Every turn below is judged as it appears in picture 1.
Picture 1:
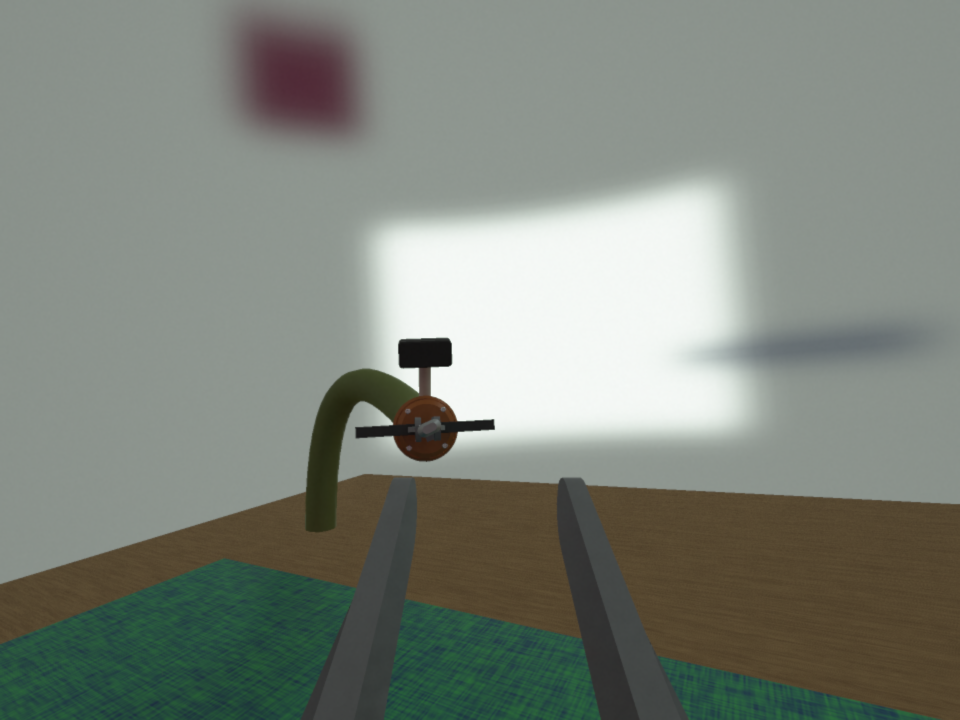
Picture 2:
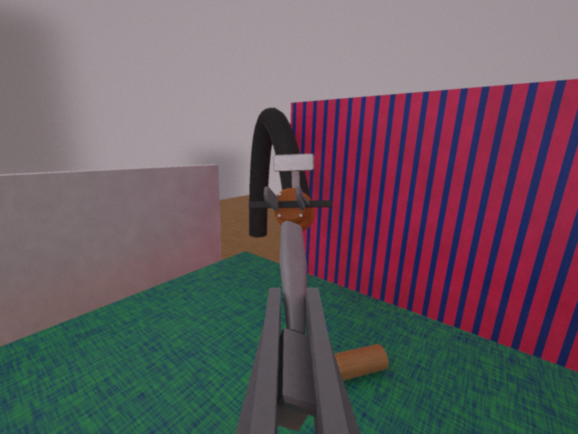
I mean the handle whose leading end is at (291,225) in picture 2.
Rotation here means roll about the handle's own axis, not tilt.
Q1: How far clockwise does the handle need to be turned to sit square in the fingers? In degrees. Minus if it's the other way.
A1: +23

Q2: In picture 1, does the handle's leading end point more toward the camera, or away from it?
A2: toward
